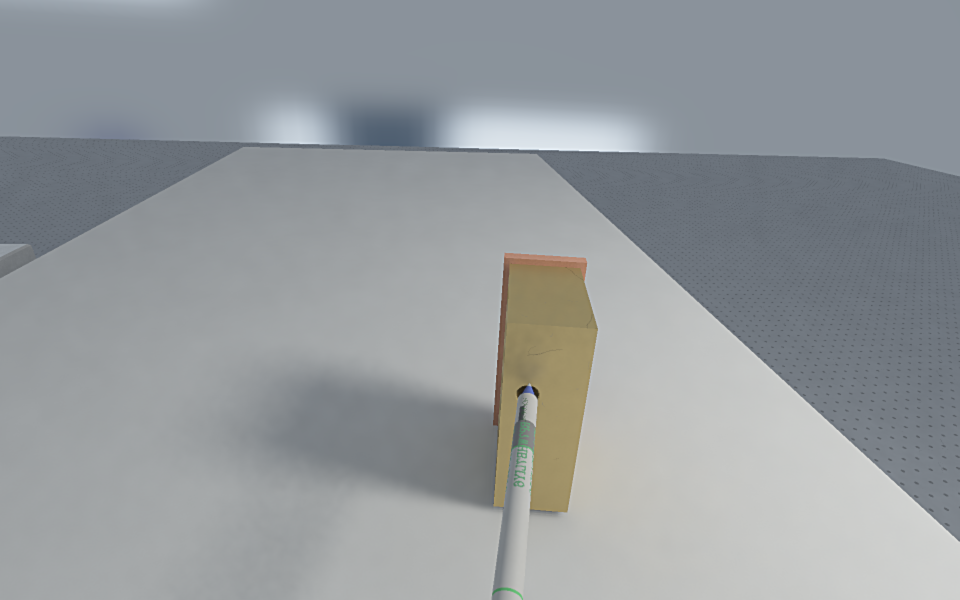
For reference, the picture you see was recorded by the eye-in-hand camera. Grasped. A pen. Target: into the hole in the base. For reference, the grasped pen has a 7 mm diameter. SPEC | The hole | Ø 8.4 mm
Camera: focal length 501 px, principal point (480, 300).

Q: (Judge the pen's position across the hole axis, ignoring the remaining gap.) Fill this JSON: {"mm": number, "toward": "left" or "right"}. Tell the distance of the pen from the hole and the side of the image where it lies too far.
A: {"mm": 0.7, "toward": "right"}
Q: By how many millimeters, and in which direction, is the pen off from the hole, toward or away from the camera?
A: 5.2 mm toward the camera
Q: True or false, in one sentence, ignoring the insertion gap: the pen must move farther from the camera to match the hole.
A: True, it must move farther from the camera.
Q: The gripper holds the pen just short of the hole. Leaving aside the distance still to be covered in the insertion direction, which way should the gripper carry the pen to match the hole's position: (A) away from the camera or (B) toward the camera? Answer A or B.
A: A
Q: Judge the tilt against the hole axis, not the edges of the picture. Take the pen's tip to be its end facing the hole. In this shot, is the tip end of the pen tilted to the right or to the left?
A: It's tilted to the right.
